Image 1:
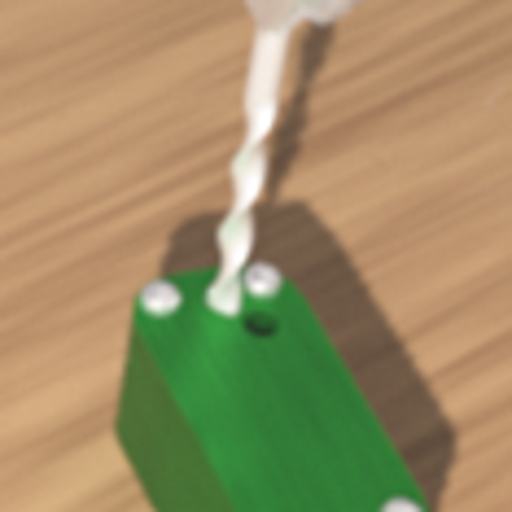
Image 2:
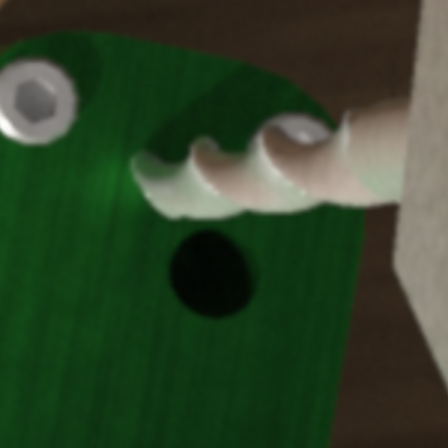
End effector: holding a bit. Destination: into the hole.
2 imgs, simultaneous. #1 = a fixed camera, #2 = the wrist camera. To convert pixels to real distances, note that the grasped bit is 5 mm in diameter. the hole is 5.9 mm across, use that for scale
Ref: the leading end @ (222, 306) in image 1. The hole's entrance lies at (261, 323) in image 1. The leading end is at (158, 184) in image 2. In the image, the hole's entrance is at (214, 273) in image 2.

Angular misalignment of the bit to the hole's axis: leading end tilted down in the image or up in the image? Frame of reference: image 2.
Down

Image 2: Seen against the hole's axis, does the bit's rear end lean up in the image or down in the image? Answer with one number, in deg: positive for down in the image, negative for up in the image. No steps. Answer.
-4

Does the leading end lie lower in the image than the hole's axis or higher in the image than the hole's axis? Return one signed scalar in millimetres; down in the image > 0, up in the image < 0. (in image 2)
-5.8

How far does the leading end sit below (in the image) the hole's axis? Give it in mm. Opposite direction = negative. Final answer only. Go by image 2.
-5.8

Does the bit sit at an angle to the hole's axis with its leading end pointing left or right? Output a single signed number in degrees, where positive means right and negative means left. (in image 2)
-4

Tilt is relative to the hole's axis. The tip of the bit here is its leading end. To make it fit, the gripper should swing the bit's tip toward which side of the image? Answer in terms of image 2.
Right
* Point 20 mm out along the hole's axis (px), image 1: (279, 226)
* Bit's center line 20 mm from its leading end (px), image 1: (241, 201)
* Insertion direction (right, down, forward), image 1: [-0.15, 0.77, 0.62]
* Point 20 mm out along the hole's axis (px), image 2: (303, 296)
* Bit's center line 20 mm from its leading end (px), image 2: (260, 170)
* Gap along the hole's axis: 0.3 mm
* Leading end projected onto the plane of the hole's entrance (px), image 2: (157, 184)
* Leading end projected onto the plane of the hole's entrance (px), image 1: (222, 307)
